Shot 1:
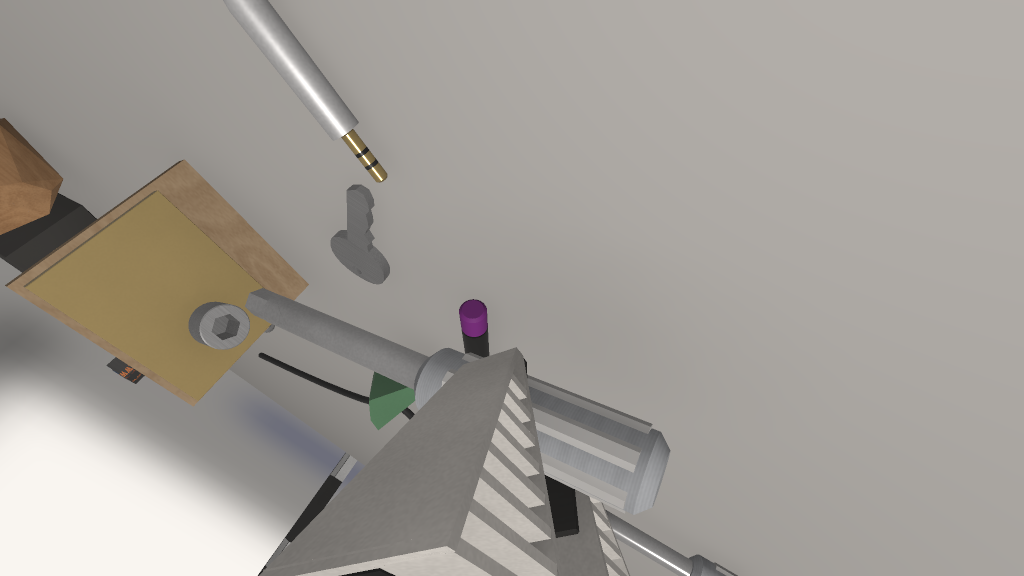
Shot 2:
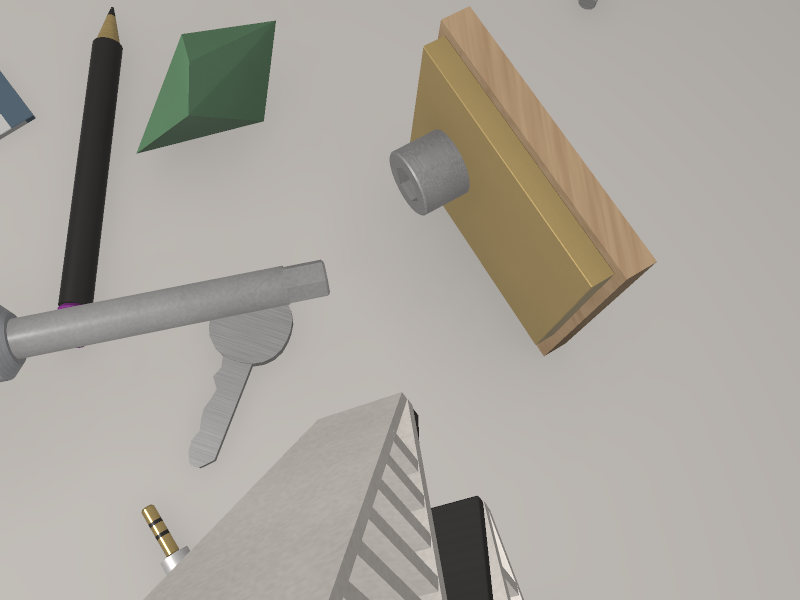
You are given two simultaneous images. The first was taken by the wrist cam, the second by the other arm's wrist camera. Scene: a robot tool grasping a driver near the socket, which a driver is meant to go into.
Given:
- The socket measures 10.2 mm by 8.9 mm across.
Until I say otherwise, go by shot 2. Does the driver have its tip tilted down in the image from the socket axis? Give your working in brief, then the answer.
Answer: Tip at (326, 277)
50 mm back along its center line: (120, 318)
If it were straight, that would be at (138, 378)
The difference has a component of 62.2 px up in the image
At about 4.28 px/mm, that's 62.2 / 4.28 = 14.5 mm
Its tail end leans asin(14.5 / 50) = 17° that way, so its tip points down in the image
So: Yes

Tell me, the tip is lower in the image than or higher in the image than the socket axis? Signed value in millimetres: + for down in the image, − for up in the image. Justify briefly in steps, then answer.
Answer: Tip at (326, 277), socket at (406, 184)
Gap along the axis ≈ 27.5 mm
Pushed straight in, it lands at (421, 225)
Its miss has a component of 43.5 px down in the image
Scale that way ≈ 4.03 px/mm
Offset = 43.5 / 4.03 = 10.8 mm
So: +10.8

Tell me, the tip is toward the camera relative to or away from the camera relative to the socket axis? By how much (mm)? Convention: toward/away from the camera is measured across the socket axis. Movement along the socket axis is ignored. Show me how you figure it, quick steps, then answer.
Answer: Shot 2: tip at (326, 277), socket at (406, 184)
Shot 1: tip at (257, 300), socket at (226, 327)
Let g be the gap along the axis, d the offset away from shot 2's camera, and s the offset downward in shot 2
s ≈ 10.8 mm
In shot 2 it looks 27.8 mm out along the axis: 0.96 g + 0.28 d - 0.01 s = 27.8
In shot 1 it looks -11.1 mm across the axis (down is positive): -0.74 d - 0.67 s = -11.1
Solving: g = 27.5 mm, d = 5.2 mm
So: Away, 5.2 mm

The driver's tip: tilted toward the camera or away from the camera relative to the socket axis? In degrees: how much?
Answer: Toward, 6°
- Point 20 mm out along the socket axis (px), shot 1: (248, 333)
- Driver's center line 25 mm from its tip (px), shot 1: (307, 322)
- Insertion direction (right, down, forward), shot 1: [-0.77, -0.06, 0.63]
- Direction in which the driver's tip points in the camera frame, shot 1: [-0.87, -0.27, 0.42]
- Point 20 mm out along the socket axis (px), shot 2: (335, 221)
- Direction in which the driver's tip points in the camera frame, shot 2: [0.97, -0.20, 0.12]
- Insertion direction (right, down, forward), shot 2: [0.86, -0.48, 0.20]
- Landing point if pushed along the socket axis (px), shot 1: (226, 295)
